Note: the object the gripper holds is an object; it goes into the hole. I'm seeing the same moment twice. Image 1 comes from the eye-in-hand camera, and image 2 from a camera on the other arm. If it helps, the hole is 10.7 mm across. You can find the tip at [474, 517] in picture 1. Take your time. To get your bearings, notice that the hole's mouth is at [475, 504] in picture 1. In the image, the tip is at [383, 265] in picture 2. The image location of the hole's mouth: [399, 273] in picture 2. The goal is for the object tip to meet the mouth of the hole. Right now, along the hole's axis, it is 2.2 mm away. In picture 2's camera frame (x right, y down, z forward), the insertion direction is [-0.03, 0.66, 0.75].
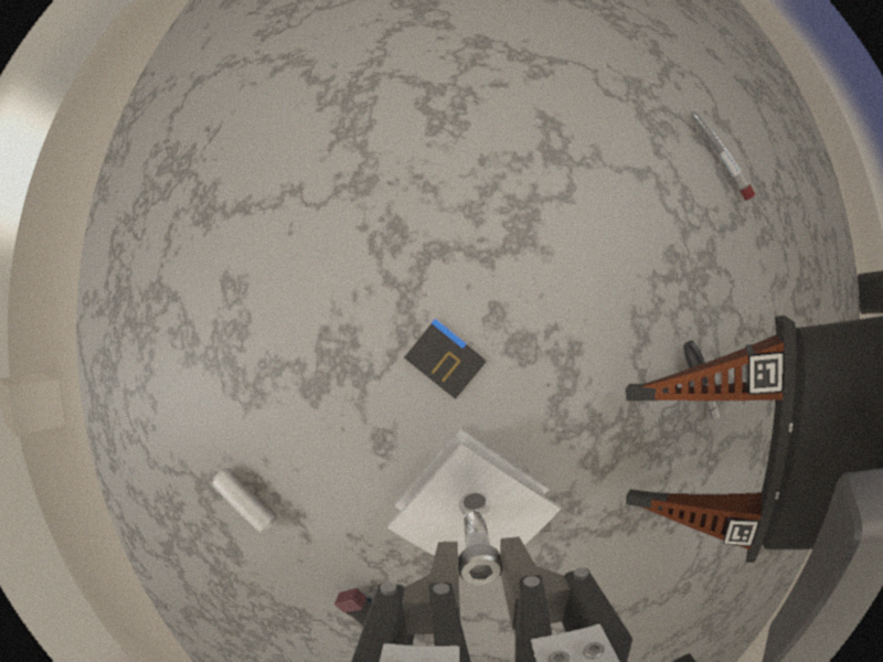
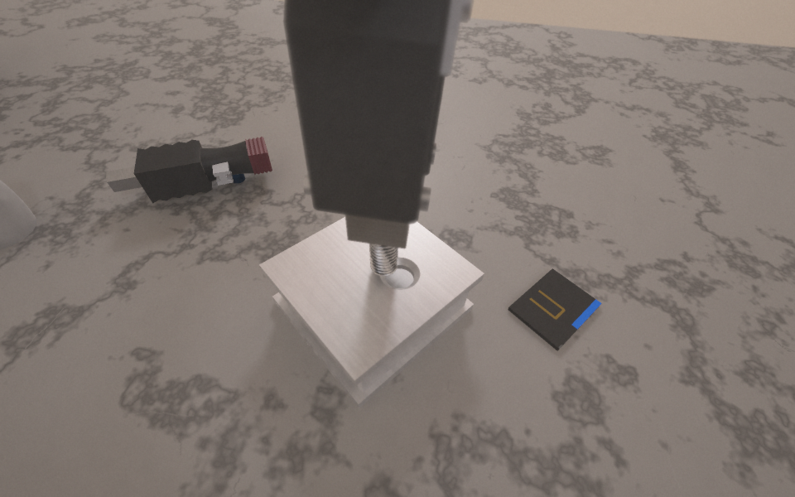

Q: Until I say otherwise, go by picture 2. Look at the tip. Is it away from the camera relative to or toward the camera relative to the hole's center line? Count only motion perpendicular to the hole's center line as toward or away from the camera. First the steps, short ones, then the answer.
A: Picture 2: tip at [383, 265], hole at [399, 273]
Picture 1: tip at [474, 517], hole at [475, 504]
Let g be the gap along the axis, d the offset away from picture 2's camera, and s the offset to the right in picture 2
s ≈ -5.8 mm
In picture 2 it looks 2.2 mm out along the axis: 0.61 g + 0.79 d + 0.03 s = 2.2
In picture 1 it looks -1.2 mm across the axis (right is positive): -1.0 d - 0.02 s = -1.2
Solving: g = 2.2 mm, d = 1.3 mm
=> Away
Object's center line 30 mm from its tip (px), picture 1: [479, 560]
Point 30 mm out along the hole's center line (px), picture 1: [480, 544]
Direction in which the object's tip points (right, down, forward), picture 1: [0.03, 0.00, 1.00]
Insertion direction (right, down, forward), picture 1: [0.03, 0.00, 1.00]
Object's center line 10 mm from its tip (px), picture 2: [383, 247]
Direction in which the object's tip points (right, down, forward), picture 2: [-0.03, 0.66, 0.75]
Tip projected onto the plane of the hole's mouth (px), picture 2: [383, 269]
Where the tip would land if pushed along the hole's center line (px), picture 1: [473, 515]
